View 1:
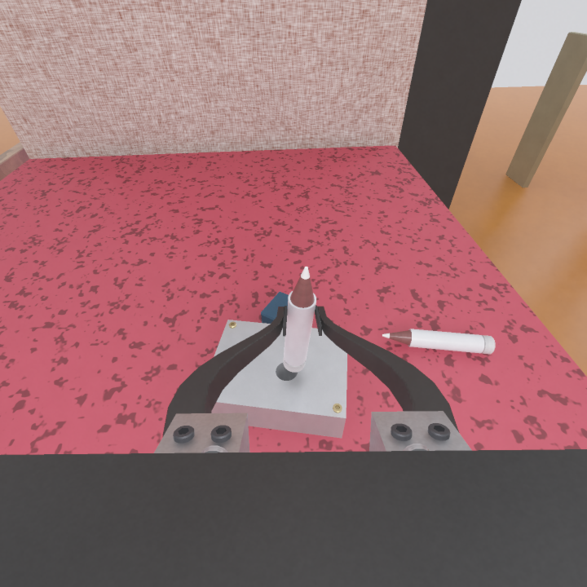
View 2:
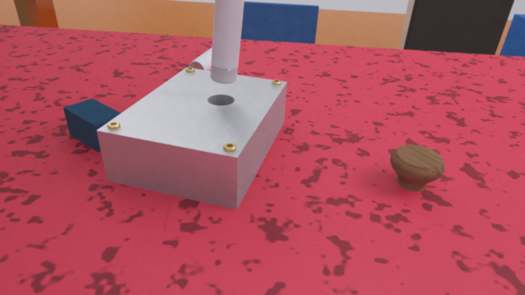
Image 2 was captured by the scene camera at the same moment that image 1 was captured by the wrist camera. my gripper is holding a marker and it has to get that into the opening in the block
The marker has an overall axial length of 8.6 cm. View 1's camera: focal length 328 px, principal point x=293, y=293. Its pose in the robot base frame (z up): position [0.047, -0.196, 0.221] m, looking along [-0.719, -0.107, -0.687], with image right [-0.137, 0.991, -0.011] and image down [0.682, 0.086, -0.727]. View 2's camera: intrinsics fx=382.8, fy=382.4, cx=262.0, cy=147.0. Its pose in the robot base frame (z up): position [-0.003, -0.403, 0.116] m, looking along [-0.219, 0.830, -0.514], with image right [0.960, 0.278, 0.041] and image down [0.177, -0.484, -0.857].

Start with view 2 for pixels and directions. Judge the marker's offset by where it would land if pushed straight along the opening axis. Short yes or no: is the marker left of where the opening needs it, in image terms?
No
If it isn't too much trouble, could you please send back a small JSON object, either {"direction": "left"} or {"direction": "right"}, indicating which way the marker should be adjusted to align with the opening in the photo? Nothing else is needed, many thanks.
{"direction": "left"}
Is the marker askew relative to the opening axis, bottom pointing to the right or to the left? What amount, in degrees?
5° left
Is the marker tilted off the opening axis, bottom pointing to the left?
Yes
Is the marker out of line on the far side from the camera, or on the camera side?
On the far side from the camera, 5.0 mm.
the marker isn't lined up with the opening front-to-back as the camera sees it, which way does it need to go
forward, toward the camera
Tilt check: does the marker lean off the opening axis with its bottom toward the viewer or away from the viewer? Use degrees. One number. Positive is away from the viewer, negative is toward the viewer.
-3
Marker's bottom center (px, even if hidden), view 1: x=294, y=363
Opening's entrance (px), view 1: x=286, y=371
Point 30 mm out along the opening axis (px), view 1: x=285, y=343
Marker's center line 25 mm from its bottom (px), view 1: x=296, y=341
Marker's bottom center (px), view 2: x=223, y=80
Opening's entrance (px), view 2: x=221, y=99
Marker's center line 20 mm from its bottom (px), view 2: x=226, y=43
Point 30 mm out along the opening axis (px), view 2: x=220, y=46
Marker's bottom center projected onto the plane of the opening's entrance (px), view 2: x=223, y=96
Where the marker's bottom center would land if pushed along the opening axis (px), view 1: x=294, y=371
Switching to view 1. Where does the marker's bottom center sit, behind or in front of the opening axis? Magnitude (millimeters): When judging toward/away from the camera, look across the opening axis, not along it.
0.4 mm in front
